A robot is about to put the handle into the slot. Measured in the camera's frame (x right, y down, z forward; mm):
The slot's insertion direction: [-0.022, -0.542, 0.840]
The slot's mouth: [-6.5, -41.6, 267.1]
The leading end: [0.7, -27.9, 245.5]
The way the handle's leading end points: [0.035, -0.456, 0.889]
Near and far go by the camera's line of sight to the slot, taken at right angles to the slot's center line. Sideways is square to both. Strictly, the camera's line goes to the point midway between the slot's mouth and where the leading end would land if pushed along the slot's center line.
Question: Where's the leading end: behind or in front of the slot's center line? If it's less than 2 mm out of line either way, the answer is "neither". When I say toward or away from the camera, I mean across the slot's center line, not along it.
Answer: neither
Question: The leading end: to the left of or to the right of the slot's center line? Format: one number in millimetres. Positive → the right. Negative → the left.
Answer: 6.7
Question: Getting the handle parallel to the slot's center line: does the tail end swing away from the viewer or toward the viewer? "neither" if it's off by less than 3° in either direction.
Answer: away
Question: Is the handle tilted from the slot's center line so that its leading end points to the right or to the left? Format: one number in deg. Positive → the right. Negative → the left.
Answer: 3
